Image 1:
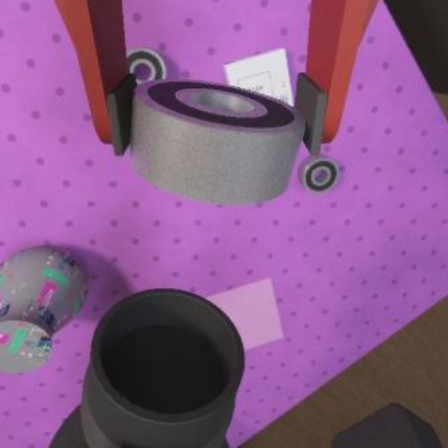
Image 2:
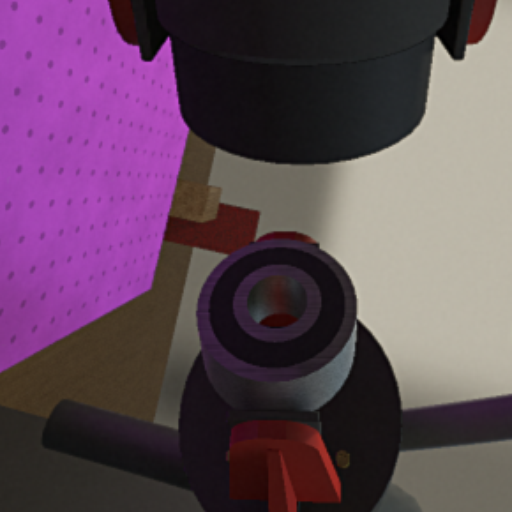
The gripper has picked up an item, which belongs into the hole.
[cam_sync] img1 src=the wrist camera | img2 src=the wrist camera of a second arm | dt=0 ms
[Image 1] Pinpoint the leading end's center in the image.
(210, 162)
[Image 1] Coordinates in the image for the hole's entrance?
(170, 343)
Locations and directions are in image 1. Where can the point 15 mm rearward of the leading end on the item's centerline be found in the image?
(220, 110)
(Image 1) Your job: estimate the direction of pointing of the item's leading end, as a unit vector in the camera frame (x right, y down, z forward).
[-0.17, 0.88, 0.44]
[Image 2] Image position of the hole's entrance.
(302, 93)
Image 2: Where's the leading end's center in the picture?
(277, 300)
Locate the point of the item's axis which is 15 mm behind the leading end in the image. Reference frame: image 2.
(279, 333)
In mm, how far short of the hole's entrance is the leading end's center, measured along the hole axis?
64.4 mm
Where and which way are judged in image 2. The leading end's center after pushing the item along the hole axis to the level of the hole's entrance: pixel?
(269, 93)
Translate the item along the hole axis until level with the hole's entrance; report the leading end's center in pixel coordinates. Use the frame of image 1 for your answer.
(173, 326)
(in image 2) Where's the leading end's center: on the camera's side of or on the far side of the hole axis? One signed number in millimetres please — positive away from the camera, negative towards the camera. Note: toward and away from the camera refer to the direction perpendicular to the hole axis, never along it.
0.3
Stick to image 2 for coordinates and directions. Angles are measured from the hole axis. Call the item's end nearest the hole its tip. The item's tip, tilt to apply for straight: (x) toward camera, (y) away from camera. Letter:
y
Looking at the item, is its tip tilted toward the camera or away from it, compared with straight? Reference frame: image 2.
toward
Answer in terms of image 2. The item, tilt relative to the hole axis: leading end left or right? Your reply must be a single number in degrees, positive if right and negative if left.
0
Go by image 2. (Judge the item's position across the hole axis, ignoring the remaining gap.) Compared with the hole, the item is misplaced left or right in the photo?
Left
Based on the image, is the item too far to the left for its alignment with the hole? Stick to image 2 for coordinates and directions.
Yes
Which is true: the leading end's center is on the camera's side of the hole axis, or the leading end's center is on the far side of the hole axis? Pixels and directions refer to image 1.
Far side
